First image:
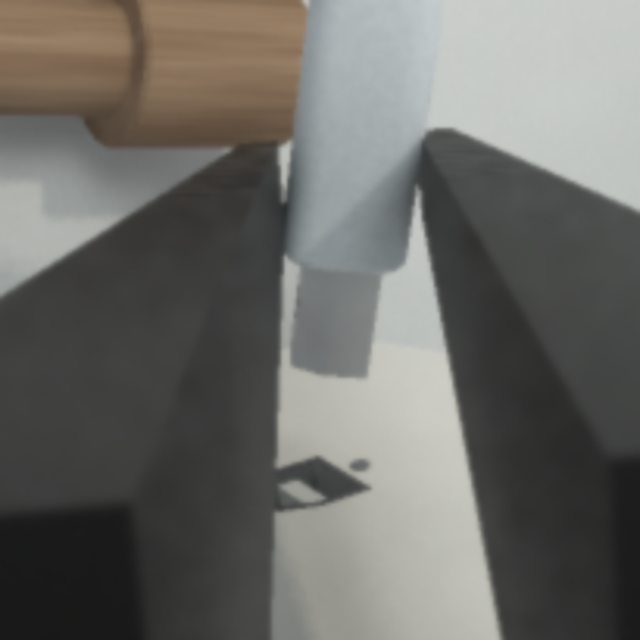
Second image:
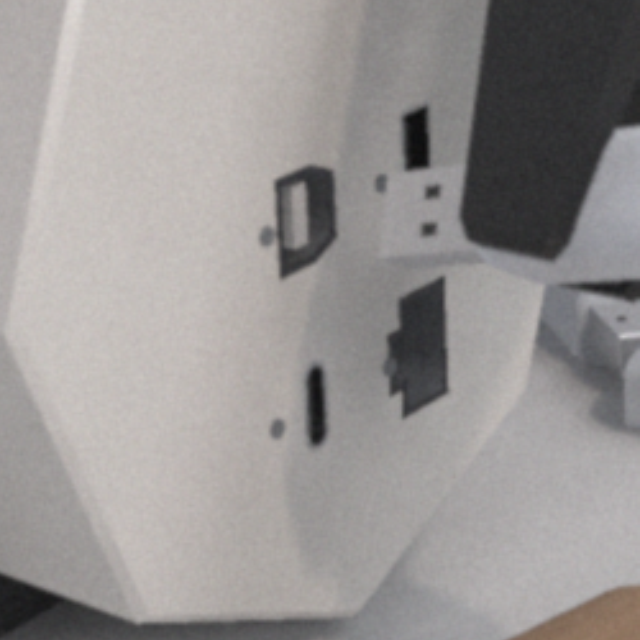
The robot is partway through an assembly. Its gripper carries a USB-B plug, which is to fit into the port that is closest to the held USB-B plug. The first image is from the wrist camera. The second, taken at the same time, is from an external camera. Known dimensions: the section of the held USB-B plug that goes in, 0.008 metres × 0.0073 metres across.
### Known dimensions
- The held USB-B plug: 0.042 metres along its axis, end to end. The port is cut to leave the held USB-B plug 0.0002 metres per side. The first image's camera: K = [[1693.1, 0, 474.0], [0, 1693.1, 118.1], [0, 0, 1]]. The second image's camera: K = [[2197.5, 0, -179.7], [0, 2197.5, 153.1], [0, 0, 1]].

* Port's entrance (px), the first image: (303, 485)
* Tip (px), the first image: (328, 355)
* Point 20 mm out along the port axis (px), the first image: (289, 290)
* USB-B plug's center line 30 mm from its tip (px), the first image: (367, 67)
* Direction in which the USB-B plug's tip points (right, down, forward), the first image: [-0.15, 0.91, 0.38]
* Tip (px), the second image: (407, 225)
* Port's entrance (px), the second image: (306, 216)
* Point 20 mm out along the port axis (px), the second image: (486, 250)
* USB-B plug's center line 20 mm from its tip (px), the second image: (591, 208)
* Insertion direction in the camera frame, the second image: [-0.67, -0.13, 0.73]
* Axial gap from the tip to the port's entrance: 13.4 mm
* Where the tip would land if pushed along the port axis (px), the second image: (289, 204)
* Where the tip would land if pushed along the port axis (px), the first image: (336, 484)

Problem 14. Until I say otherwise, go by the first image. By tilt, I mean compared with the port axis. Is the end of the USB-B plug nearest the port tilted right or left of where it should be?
left

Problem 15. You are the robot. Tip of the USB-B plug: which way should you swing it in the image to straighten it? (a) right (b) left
a

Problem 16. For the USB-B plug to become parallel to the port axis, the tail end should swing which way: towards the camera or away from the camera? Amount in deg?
Away, 11°

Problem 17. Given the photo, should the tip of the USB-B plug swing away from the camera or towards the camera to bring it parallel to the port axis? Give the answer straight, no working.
Towards

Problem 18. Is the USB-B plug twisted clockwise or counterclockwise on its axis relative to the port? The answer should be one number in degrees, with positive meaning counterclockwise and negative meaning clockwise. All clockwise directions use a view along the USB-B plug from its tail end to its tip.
-31

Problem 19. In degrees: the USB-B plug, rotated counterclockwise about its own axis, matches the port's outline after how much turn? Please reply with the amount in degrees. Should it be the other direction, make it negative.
+31

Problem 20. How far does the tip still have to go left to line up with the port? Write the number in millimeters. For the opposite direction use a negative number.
+3.3

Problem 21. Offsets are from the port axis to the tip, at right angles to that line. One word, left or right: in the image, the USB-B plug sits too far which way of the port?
right

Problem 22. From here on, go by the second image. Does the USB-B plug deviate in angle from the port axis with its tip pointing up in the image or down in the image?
Down

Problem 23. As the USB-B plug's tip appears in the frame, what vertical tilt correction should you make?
Tip tilted up
